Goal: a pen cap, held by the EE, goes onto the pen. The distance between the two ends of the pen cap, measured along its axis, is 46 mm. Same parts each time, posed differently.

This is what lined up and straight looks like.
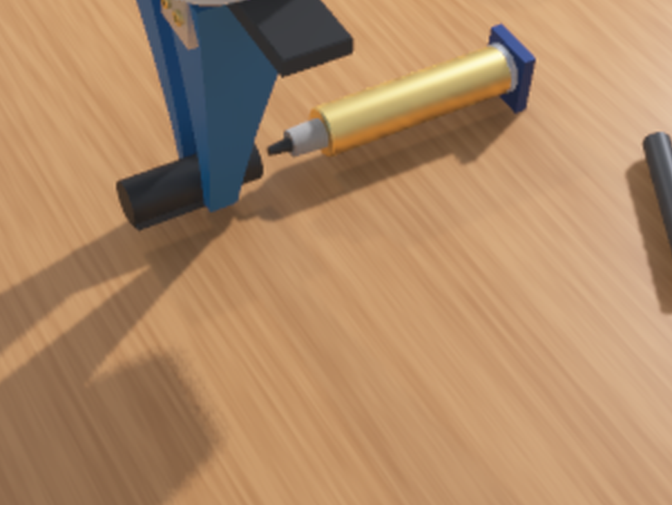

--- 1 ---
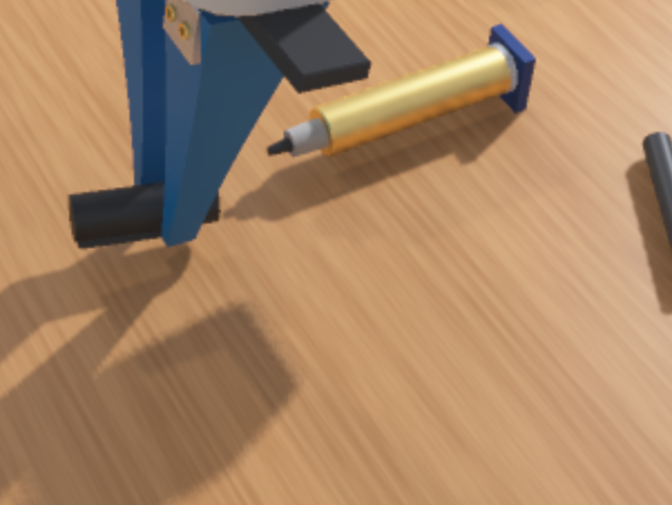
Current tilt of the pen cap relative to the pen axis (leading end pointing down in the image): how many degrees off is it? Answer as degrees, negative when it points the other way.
12
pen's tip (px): [268, 151]
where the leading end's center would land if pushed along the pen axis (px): [285, 172]

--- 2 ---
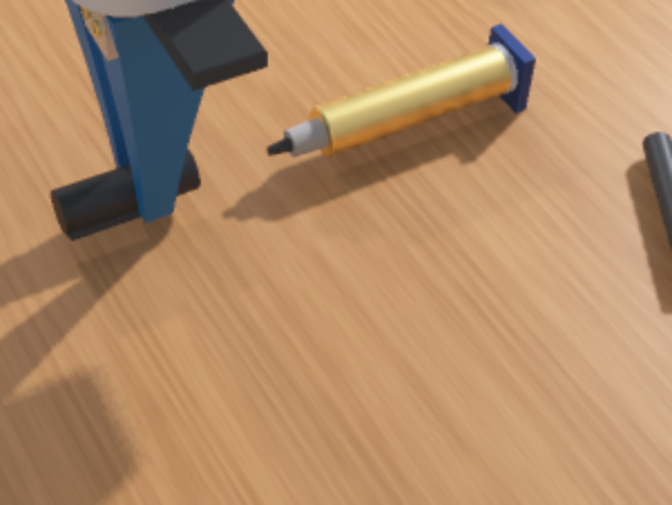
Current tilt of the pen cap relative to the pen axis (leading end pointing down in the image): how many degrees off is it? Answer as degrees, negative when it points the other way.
1
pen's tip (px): [268, 151]
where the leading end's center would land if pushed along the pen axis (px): [261, 142]

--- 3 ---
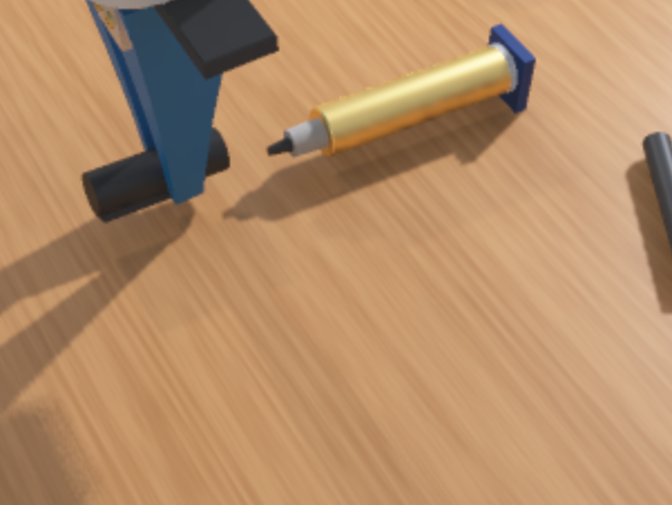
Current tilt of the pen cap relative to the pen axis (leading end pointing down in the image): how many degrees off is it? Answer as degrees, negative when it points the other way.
0
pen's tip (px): [268, 151]
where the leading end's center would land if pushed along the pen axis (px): [260, 134]

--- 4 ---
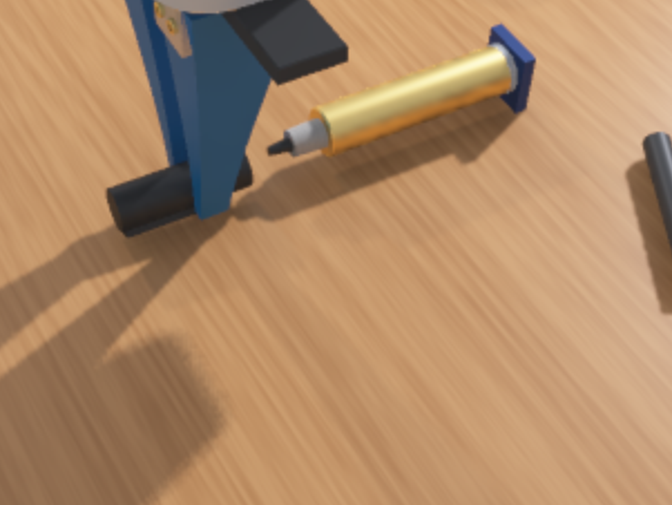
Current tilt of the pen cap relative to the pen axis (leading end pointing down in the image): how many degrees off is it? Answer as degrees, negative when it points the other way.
0
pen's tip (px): [268, 151]
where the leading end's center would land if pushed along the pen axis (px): [268, 156]

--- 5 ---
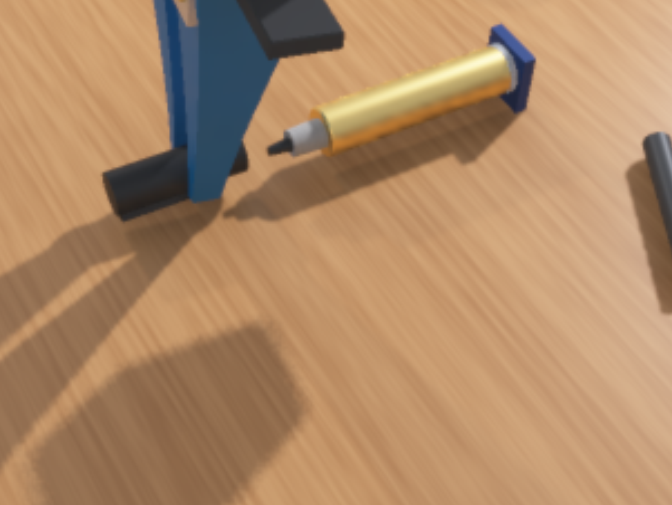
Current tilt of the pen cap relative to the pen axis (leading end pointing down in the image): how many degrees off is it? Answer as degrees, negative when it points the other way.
1
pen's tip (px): [268, 151]
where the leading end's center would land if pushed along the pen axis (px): [261, 142]
